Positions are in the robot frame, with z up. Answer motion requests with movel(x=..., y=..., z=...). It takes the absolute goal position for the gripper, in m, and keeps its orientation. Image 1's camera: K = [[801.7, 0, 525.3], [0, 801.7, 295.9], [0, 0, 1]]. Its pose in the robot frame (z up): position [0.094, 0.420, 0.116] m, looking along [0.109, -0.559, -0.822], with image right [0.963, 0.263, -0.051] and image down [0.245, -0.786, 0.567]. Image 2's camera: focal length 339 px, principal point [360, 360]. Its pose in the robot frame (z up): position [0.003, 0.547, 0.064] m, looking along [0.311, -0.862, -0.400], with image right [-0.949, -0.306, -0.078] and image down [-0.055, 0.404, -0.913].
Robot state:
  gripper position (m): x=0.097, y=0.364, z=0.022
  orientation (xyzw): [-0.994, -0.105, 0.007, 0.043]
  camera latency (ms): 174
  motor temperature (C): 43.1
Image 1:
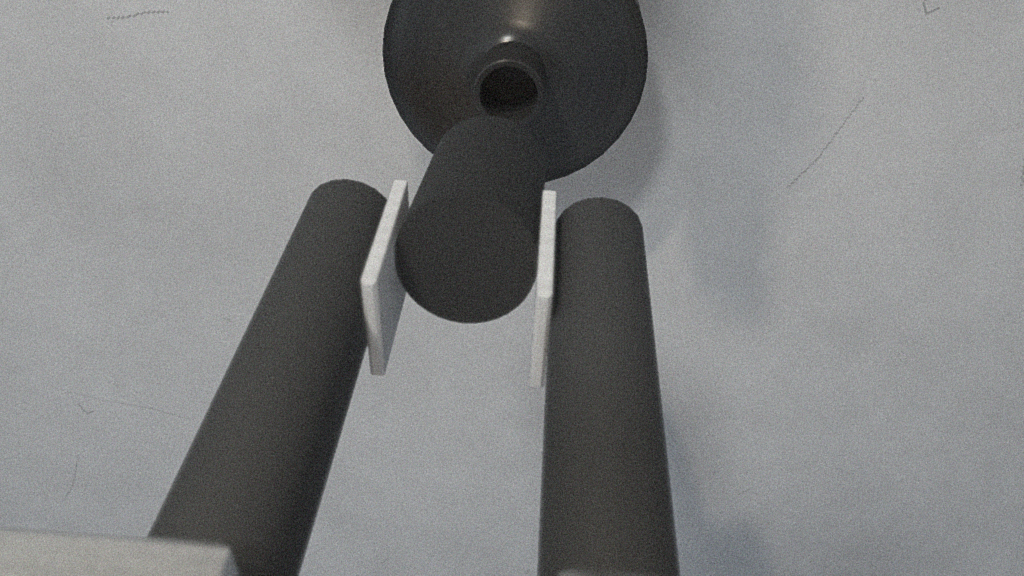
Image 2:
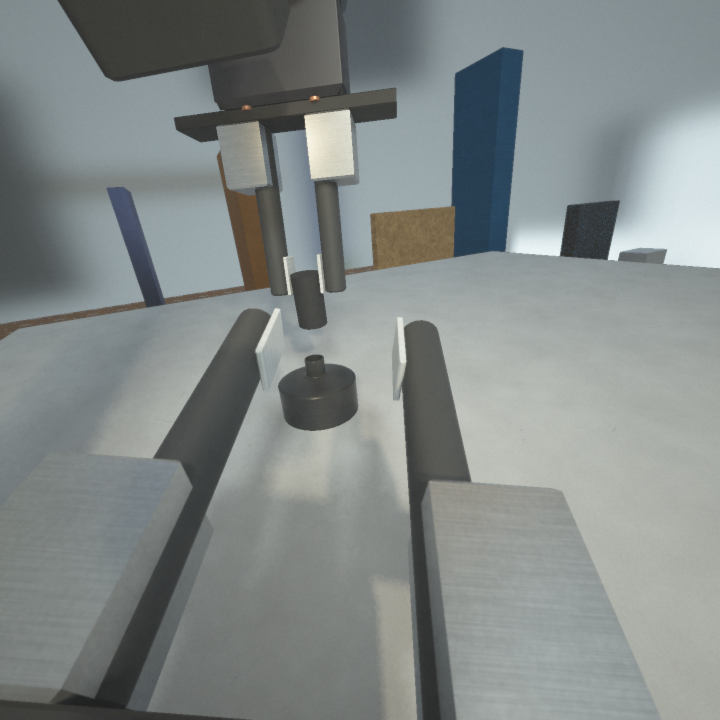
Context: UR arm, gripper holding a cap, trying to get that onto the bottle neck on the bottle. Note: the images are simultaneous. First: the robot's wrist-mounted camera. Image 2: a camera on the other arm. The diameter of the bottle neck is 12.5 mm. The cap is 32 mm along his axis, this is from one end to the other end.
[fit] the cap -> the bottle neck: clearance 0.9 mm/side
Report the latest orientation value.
[-0.994, -0.105, 0.007, 0.043]
